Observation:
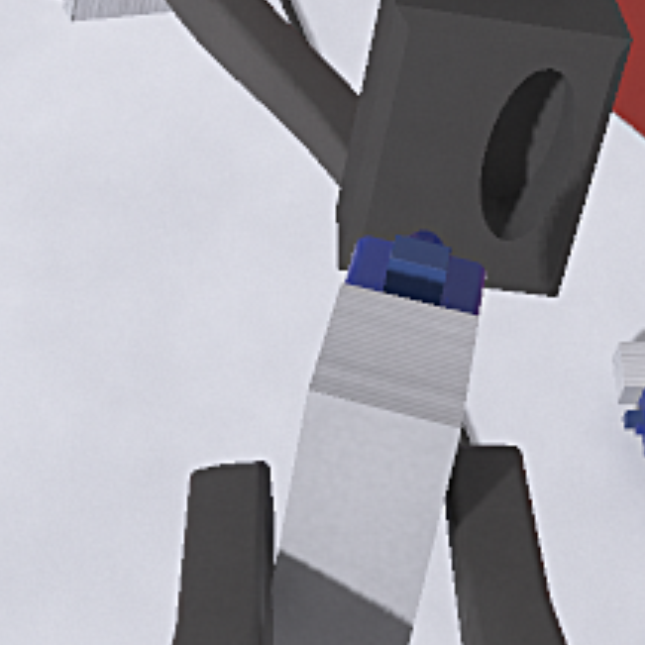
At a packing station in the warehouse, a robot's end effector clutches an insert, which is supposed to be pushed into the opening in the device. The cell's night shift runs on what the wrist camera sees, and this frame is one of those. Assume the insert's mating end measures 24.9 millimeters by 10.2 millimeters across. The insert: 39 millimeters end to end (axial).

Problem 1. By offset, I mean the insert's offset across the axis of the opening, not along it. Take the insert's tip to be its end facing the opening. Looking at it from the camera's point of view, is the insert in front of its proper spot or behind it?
front
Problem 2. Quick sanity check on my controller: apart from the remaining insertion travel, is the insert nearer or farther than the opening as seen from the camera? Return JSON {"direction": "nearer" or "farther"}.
{"direction": "nearer"}
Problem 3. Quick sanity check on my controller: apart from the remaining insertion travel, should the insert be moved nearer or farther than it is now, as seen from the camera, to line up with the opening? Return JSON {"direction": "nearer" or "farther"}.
{"direction": "farther"}
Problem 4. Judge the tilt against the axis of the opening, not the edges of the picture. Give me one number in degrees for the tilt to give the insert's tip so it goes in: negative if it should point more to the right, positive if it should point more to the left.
+11.4°
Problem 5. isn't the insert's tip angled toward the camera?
no
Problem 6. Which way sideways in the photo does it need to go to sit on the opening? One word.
right
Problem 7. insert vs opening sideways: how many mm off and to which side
16 mm, left
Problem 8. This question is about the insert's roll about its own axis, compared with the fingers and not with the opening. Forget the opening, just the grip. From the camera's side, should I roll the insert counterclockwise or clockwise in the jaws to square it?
counterclockwise
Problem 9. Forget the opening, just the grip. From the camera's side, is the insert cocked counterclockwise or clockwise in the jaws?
clockwise
